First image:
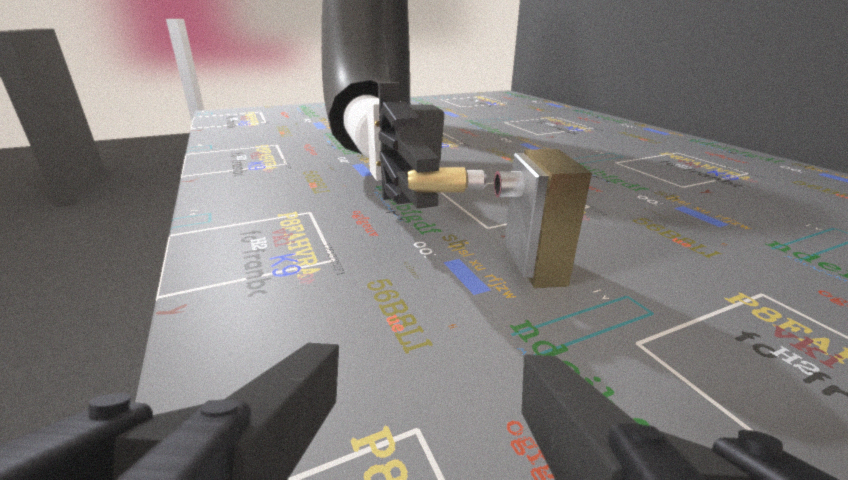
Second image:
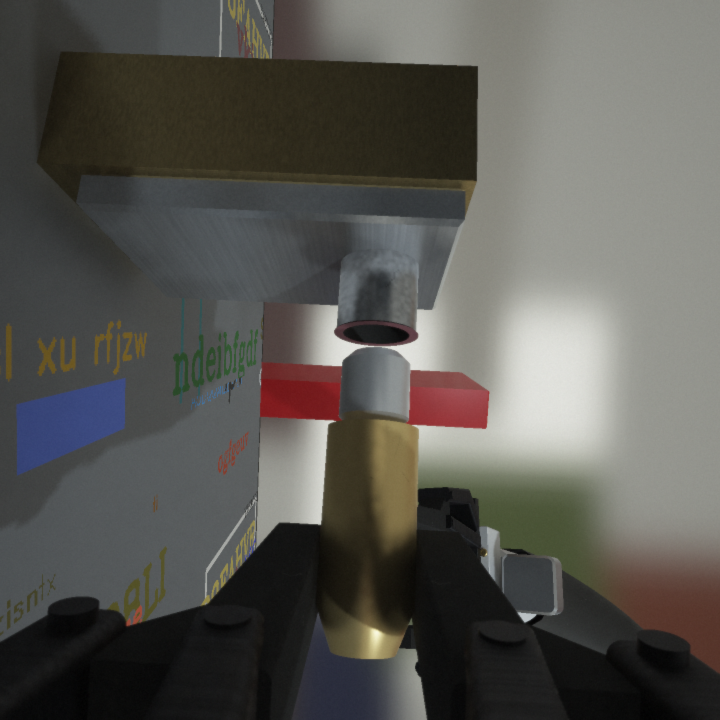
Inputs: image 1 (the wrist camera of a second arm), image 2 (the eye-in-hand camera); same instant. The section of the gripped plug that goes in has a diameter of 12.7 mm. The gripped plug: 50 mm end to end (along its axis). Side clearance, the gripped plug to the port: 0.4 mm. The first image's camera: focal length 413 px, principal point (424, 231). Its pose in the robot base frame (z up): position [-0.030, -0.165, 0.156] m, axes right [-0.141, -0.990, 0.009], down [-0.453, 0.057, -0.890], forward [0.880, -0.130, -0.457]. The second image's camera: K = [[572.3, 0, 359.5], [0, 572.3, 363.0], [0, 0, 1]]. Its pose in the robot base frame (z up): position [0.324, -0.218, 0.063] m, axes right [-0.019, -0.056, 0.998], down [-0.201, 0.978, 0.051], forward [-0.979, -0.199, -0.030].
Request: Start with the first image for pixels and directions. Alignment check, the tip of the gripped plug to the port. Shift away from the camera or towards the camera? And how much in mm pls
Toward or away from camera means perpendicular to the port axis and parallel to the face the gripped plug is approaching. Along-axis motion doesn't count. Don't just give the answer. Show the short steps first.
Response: The first image: leading end at (485, 179), port at (497, 184)
The second image: leading end at (376, 354), port at (376, 334)
Let g be the gap along the axis, d the offset away from the first image's camera, and s the offset downward in the first image
s ≈ -3.1 mm
In the first image it looks 8.0 mm out along the axis: 0.96 g + 0.27 d = 8.0
In the second image it looks 3.7 mm out along the axis: 0.96 g - 0.27 d + 0.1 s = 3.7
Solving: g = 6.3 mm, d = 7.4 mm
=> 7.4 mm towards
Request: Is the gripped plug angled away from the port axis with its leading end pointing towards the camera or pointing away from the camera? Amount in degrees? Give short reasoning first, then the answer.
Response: If it were straight, the gripped plug would be seen about 76° from end-on
It's seen about 79° from end-on
Its tail end leans 79 - 76 = 3° away from the camera, so its leading end points towards the camera
=> 3° towards
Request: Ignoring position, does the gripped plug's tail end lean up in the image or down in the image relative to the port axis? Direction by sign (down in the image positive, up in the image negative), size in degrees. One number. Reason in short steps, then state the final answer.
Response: Leading end at (485, 179)
50 mm back along its center line: (409, 180)
If it were straight, that would be at (409, 181)
The difference has a component of 1.9 px up in the image
At about 1.55 px/mm, that's 1.9 / 1.55 = 1.2 mm
Its tail end leans asin(1.2 / 50) = 1° that way, so its leading end points down in the image
=> -1
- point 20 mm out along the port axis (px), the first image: (466, 185)
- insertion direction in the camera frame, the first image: [1.00, -0.04, 0.09]
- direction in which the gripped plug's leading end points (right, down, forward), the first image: [1.00, -0.01, 0.04]
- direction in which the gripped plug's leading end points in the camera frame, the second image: [0.05, -0.95, 0.29]
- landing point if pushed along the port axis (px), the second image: (378, 322)
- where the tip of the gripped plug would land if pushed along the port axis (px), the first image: (494, 179)
